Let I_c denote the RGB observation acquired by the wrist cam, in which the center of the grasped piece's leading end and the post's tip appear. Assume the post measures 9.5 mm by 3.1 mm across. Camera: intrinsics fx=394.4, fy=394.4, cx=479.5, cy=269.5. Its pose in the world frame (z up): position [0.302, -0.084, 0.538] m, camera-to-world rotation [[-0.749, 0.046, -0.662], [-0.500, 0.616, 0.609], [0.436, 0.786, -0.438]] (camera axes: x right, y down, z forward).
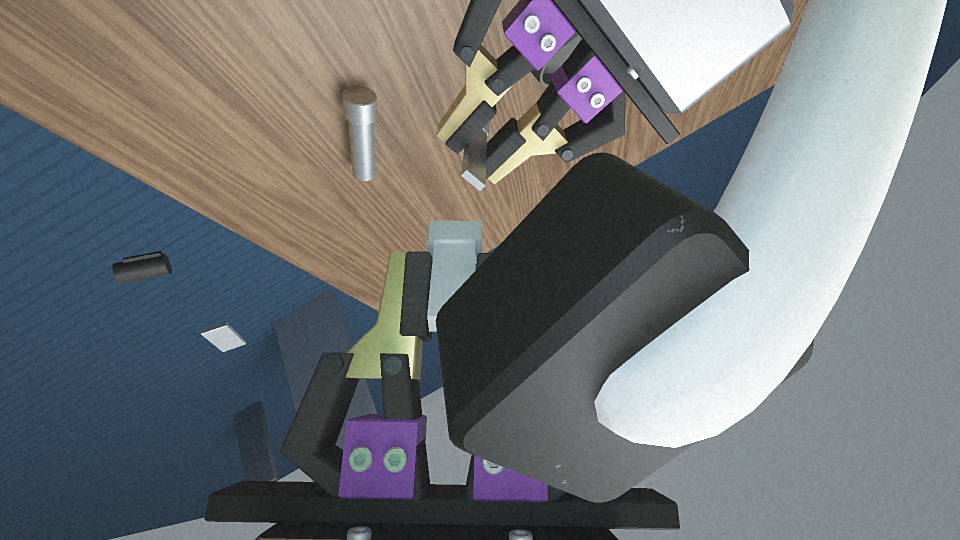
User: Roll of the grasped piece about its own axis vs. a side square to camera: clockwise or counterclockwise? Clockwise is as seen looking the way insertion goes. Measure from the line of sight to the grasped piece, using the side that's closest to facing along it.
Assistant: counterclockwise
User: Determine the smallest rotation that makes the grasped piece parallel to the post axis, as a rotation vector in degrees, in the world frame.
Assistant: [1, 3, -1]
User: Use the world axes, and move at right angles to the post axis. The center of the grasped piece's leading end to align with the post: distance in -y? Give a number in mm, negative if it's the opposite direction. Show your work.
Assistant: Move right ≈ 4.4 mm, along [-0.77, -0.41, 0.48]
Move away from the camera ≈ -2.3 mm, along [-0.35, 0.91, 0.22]
y: 4.4 × -0.41 + -2.3 × 0.91 = -3.9 mm
Answer: 3.9
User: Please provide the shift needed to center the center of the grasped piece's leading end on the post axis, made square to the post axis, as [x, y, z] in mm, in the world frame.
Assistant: [-2.6, -3.9, 1.6]
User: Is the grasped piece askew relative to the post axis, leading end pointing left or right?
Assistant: left
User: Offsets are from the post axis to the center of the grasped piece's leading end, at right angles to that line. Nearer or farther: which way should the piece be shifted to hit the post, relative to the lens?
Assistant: Nearer
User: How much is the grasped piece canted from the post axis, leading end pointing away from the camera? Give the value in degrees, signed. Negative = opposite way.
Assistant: -3
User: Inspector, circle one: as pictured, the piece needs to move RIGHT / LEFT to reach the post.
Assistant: Right
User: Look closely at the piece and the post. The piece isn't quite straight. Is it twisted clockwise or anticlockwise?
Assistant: anticlockwise
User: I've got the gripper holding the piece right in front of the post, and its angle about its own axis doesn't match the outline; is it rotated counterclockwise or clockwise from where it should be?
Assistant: It's rotated 41° counterclockwise from where it should be.
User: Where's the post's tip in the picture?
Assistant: (473, 180)
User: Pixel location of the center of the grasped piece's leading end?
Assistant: (455, 232)
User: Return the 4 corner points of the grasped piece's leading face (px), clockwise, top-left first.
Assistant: (429, 219), (481, 220), (481, 244), (431, 243)
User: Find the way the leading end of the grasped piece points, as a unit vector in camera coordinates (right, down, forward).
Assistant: [-0.01, -0.73, 0.68]
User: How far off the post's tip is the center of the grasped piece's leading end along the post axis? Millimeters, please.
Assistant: 28.5 mm
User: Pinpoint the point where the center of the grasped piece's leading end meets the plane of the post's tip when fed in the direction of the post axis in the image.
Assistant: (461, 184)
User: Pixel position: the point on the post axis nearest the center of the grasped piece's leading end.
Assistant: (470, 228)
